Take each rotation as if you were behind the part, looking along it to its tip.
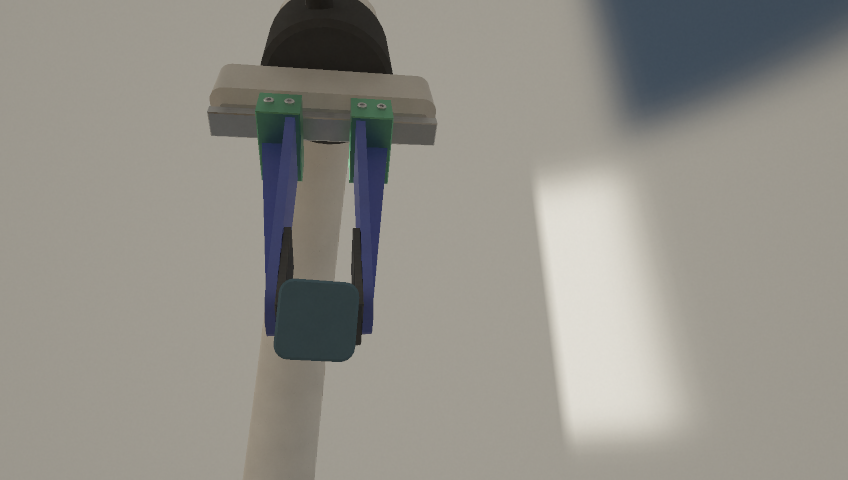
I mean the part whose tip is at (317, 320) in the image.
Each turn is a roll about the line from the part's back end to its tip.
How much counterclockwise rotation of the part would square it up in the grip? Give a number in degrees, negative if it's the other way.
-4
